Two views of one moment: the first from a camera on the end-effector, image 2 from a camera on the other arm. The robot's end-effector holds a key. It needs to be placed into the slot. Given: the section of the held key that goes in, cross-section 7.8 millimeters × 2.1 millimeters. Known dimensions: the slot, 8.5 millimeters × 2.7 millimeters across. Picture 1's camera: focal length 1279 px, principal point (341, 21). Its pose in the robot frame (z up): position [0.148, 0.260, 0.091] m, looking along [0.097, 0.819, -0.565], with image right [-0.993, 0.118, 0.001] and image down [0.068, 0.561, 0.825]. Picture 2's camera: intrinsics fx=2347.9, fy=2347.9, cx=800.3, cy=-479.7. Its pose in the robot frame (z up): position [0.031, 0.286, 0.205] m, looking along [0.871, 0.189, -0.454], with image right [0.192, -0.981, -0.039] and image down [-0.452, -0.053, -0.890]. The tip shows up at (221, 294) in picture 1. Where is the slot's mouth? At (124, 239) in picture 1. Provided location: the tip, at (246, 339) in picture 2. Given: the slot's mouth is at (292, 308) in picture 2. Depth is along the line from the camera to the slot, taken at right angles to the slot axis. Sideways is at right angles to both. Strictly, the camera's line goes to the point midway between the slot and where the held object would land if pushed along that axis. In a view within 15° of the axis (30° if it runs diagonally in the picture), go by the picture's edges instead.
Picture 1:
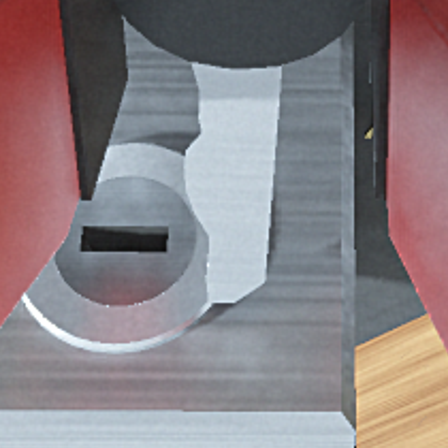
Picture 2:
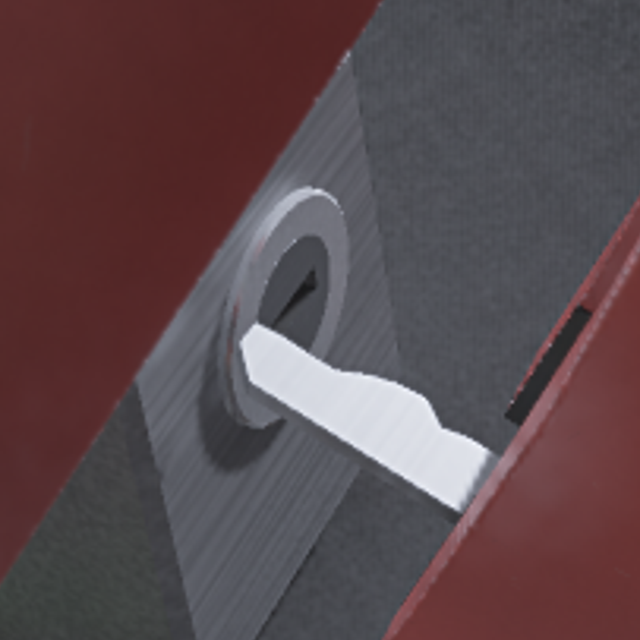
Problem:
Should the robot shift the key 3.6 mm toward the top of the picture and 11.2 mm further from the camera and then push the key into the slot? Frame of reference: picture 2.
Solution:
Not yet. Swing the key's back end 16 degrees toward the top of the picture and 14 degrees nearer to the camera, pivoting on its tip. Then make that move, and guide it straight in.
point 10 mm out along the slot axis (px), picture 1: (111, 192)
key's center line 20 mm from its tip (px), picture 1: (230, 131)
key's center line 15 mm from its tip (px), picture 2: (385, 426)
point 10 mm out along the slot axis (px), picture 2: (386, 331)
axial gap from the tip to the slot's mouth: 1.9 mm
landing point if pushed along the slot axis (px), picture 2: (227, 334)
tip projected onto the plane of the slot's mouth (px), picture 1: (222, 302)
